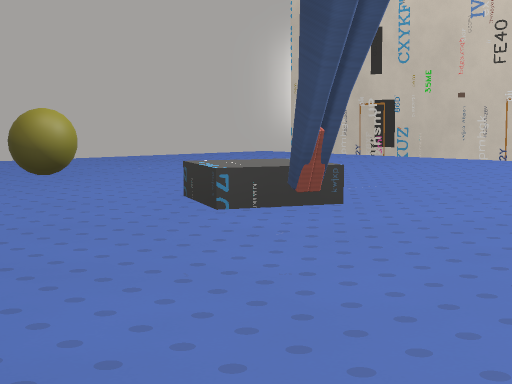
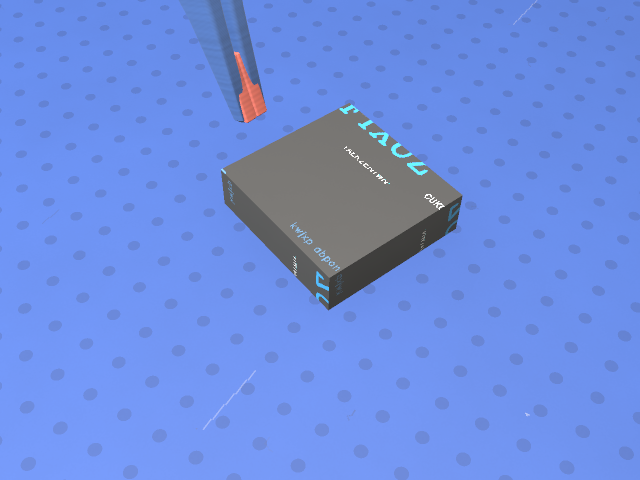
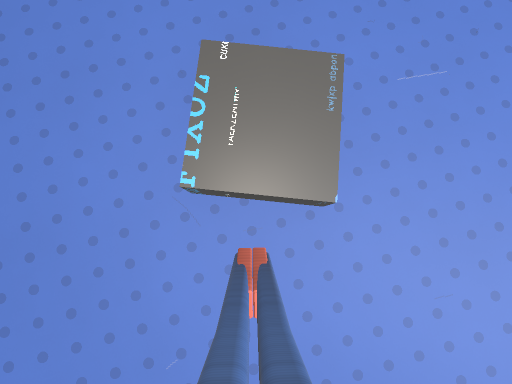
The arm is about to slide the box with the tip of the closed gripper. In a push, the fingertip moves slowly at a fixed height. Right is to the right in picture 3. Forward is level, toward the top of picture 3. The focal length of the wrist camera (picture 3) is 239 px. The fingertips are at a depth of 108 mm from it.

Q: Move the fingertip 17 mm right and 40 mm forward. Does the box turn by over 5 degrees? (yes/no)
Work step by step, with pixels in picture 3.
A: The push goes from (252, 258) to (288, 172).
In picture 3, it goes mostly up.
The center of mass is at (264, 126).
The push's line passes right of the center of mass.
Pushing up, right of the center of mass, turns it counterclockwise.
Answer: yes
